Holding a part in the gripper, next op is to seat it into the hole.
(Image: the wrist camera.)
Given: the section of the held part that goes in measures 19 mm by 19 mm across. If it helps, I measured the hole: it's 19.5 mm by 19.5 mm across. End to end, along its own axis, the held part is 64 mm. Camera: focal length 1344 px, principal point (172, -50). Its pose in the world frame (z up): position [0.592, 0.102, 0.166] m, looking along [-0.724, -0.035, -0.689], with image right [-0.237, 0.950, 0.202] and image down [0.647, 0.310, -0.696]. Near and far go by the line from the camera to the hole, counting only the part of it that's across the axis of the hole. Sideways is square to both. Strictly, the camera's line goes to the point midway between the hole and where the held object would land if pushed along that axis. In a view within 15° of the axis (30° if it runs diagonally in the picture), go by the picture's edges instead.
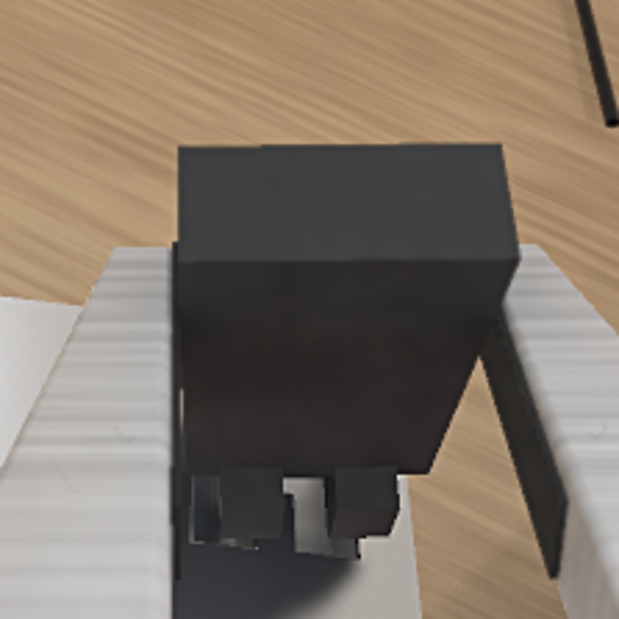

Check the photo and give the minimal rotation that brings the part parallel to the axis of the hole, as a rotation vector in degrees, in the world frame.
[-10, -10, 0]
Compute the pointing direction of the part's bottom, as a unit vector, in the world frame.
[-0.18, 0.18, -0.97]
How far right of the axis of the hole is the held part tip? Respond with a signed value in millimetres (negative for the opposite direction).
2
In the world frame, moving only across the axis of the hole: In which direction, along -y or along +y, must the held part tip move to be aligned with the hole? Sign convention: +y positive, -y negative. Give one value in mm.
-2
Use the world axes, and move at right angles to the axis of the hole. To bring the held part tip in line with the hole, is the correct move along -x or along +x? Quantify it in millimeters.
0 mm
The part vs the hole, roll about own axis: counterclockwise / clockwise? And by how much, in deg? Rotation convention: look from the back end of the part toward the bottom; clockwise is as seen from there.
Counterclockwise, 2°
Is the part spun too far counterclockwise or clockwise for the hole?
Counterclockwise
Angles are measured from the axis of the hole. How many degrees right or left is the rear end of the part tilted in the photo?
7° left.
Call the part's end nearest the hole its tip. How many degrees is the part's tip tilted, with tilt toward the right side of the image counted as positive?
7°
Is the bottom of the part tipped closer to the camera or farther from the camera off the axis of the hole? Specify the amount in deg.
Farther, 13°
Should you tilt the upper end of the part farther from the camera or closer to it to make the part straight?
farther
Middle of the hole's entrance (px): (273, 465)
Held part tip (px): (299, 455)
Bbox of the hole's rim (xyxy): [193, 382, 356, 554]
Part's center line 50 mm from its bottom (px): (330, 276)
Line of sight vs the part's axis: 18°
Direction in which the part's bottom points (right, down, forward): [0.02, 0.61, 0.79]
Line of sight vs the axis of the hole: 29°
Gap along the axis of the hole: 3 mm
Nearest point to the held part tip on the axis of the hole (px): (280, 452)
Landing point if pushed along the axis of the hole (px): (291, 467)
